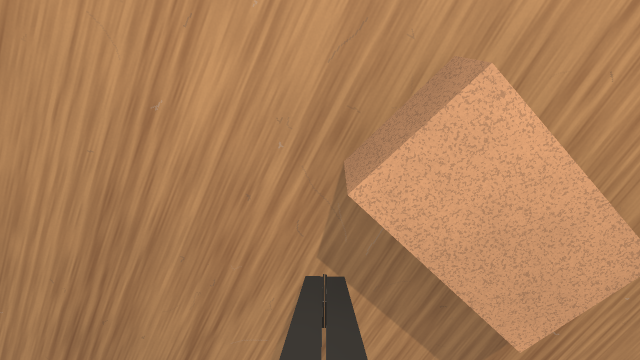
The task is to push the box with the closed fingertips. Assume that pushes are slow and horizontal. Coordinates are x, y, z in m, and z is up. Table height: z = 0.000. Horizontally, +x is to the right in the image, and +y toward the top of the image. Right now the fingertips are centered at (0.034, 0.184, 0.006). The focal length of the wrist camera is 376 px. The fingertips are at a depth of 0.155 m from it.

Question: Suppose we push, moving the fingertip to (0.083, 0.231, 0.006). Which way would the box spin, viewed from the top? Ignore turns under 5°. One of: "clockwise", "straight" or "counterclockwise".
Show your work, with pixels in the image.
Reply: The push goes from (324, 286) to (461, 182).
In the image, it goes mostly right.
The center of mass is at (488, 208). Projected to the push's height, it's at (478, 197).
The push's line passes above the center of mass.
Pushing right, above the center of mass, turns it clockwise.
Answer: clockwise
